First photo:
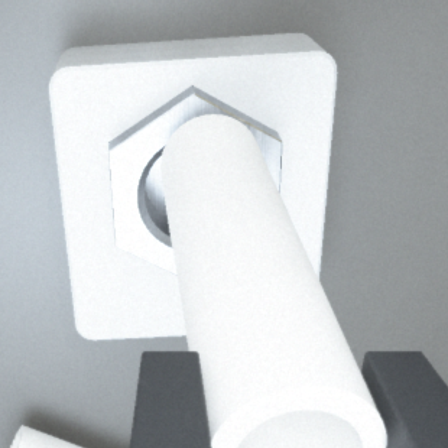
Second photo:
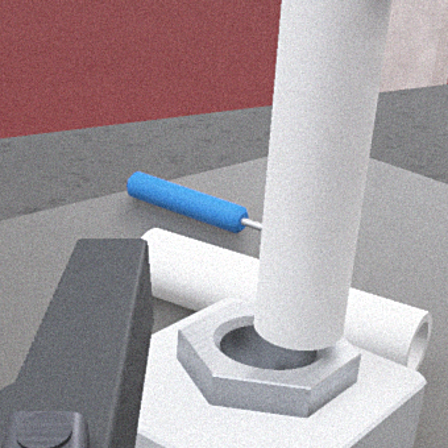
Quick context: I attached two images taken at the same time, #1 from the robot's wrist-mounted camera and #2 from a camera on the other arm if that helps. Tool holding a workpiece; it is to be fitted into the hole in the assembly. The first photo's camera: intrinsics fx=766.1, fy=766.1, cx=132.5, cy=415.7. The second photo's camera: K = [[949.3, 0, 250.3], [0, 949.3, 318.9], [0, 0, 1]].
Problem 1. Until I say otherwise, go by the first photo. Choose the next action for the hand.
Swing the workpiece's tail end 4° towards the camera, pivoting on its tip. Shift the workpiece 5 mm left and 7 mm away from the camera. Then push it straight in.

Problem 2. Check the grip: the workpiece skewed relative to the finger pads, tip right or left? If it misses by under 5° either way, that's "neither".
neither
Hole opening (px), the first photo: [195, 196]
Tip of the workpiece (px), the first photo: [210, 165]
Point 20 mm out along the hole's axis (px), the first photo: [201, 226]
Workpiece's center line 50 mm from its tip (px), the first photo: [239, 264]
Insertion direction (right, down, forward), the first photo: [0.00, -0.57, 0.82]
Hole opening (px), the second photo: [269, 341]
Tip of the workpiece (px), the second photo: [298, 325]
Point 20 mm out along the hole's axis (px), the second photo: [277, 271]
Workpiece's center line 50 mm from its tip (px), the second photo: [319, 146]
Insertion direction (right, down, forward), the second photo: [-0.09, 0.89, 0.46]
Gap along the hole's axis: 3 mm
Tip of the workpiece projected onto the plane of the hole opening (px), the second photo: [297, 334]
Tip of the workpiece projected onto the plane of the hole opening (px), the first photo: [209, 161]
